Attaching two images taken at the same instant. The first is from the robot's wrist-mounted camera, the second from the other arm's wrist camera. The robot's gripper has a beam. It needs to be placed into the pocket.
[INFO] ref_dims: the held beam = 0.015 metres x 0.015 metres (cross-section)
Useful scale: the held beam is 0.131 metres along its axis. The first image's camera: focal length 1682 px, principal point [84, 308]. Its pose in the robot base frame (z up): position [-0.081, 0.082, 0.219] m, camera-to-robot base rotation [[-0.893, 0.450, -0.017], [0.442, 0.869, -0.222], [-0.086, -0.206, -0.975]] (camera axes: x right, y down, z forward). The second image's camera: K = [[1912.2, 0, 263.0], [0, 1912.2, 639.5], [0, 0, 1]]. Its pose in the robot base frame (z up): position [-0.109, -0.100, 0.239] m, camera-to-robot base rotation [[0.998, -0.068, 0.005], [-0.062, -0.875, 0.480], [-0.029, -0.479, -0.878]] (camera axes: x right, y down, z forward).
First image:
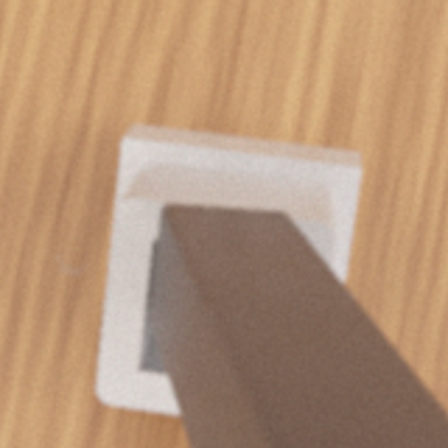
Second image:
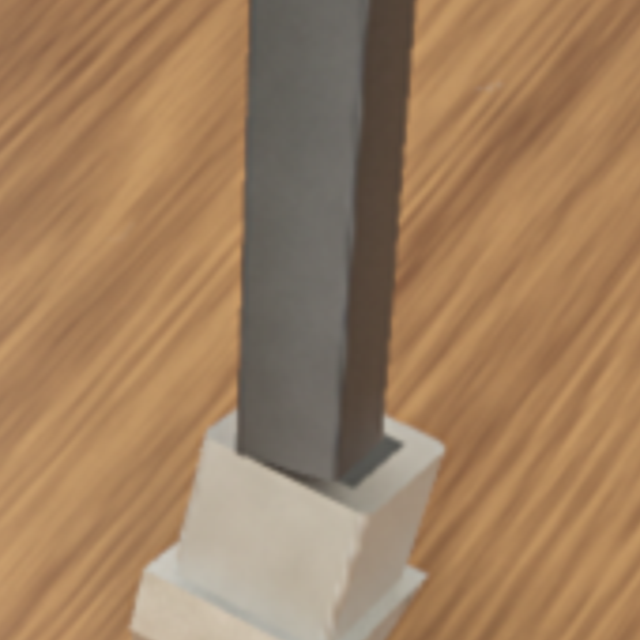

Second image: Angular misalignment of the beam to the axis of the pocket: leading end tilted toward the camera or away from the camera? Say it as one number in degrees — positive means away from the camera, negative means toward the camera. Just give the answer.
-2

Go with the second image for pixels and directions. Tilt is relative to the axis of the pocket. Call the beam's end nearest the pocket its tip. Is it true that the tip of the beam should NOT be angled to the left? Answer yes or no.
no

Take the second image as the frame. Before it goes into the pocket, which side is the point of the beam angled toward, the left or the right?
It's angled toward the right.

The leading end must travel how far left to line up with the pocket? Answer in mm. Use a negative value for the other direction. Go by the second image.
-2

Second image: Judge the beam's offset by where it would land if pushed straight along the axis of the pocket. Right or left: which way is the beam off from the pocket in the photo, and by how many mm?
Left, 2 mm

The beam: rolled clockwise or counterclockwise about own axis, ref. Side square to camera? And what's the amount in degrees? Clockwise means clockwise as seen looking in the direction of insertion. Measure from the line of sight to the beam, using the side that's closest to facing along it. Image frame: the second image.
Clockwise, 25 deg

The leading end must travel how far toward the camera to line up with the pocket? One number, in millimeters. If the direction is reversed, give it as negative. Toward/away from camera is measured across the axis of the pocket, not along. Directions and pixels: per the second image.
-6

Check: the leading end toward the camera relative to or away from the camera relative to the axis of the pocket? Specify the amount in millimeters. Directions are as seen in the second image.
Toward, 6 mm
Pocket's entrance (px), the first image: [213, 315]
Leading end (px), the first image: [219, 270]
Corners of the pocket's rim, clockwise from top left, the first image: [152, 239], [292, 258], [274, 391], [137, 371]
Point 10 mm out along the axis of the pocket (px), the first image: [206, 341]
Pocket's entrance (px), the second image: [327, 440]
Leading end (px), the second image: [310, 445]
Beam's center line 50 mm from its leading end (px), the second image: [330, 63]
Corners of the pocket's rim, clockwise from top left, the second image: [247, 436], [304, 394], [406, 444], [353, 489]
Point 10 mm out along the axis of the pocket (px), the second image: [346, 376]
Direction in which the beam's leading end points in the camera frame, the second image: [-0.03, 0.83, 0.55]
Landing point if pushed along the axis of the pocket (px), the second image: [306, 456]
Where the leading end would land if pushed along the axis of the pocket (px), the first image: [220, 266]

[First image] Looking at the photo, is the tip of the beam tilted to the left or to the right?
To the left.

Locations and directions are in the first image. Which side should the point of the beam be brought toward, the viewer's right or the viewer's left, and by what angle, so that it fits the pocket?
The viewer's right, 11°
